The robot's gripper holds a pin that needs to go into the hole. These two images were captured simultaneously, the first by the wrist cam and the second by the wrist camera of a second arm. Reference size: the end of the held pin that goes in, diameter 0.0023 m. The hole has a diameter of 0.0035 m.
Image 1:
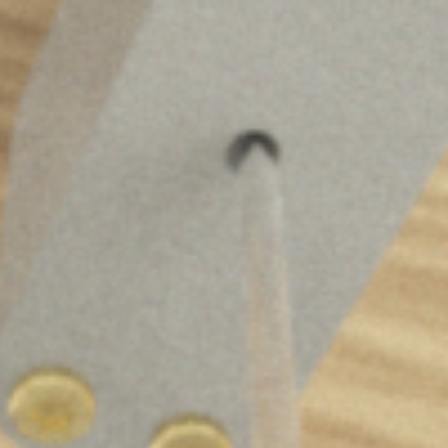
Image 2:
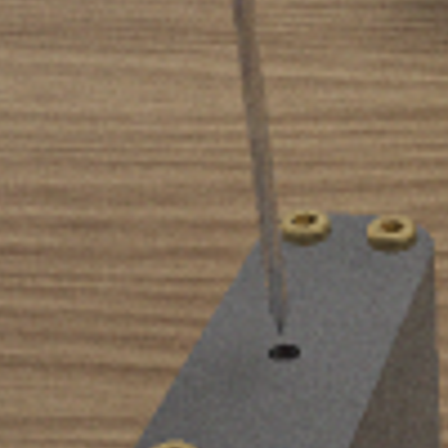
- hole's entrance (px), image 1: (253, 154)
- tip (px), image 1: (256, 146)
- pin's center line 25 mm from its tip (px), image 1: (271, 384)
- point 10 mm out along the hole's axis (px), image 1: (263, 234)
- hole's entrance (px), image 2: (284, 352)
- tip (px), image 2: (282, 335)
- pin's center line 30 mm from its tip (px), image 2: (252, 83)
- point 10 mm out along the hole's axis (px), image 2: (277, 271)
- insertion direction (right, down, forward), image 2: [0.02, 0.86, 0.50]
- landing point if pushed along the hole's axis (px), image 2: (283, 346)
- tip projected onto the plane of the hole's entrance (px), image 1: (254, 136)
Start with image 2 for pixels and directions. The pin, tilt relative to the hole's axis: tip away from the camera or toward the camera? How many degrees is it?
away, 1°
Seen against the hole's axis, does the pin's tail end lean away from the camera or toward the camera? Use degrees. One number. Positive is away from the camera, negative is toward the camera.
-1
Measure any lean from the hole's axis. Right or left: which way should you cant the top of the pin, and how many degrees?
Right, 2 degrees
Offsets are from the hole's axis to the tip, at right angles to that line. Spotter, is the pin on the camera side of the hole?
No
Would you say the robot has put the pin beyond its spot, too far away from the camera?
Yes
